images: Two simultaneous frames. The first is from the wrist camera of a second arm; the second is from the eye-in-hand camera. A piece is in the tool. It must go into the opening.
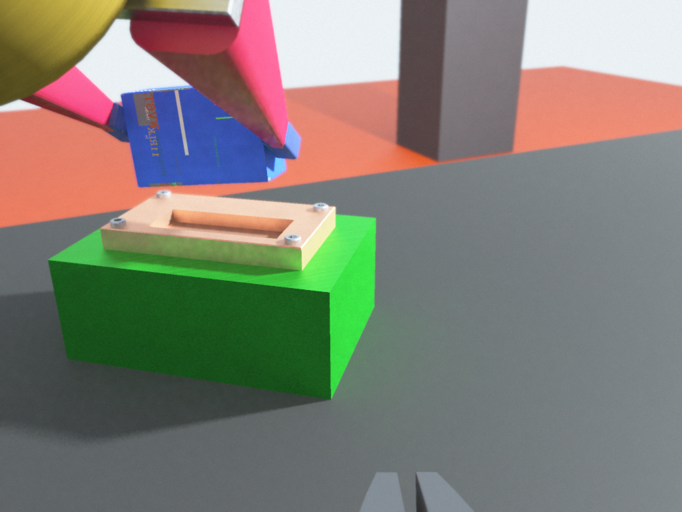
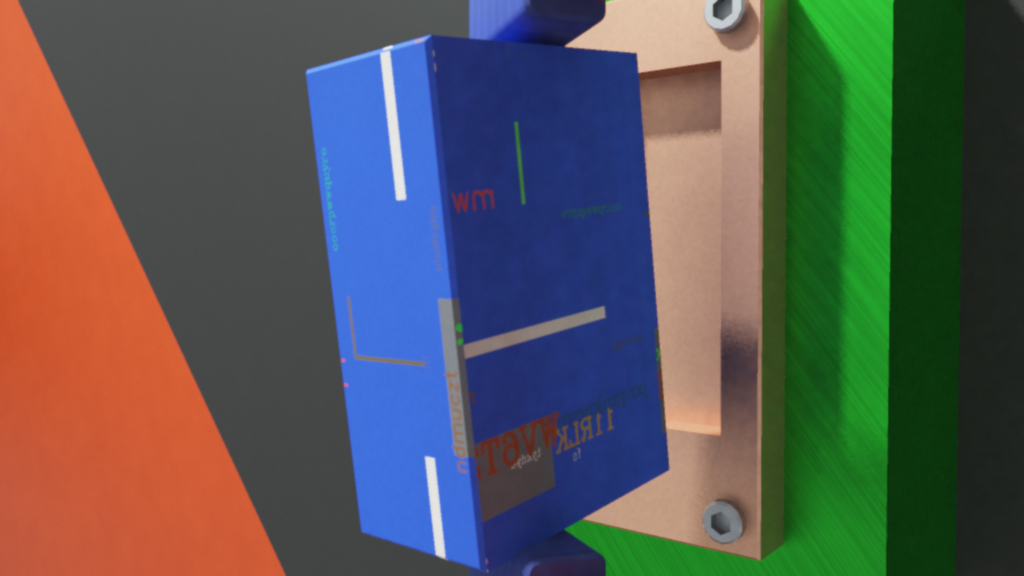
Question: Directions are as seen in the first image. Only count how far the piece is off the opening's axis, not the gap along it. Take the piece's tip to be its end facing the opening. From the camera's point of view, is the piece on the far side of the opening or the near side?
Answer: The far side
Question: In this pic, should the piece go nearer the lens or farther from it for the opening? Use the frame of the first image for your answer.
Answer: Nearer
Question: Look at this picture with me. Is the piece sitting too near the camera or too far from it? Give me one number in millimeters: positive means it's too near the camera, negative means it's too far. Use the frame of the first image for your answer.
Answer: -0.9 mm
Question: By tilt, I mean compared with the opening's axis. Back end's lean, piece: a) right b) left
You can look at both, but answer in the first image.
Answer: b
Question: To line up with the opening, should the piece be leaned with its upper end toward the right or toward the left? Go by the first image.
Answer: Its upper end should be leaned toward the right.
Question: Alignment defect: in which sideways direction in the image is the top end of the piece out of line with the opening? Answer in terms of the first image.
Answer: Left
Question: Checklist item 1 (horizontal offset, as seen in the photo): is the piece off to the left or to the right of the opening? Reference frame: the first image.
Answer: Left
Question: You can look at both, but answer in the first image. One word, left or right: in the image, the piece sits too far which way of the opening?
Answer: left
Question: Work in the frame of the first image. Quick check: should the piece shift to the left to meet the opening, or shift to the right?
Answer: It should shift to the right.
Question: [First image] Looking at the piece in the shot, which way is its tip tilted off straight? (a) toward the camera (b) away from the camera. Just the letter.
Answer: a
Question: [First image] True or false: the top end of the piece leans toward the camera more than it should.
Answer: False
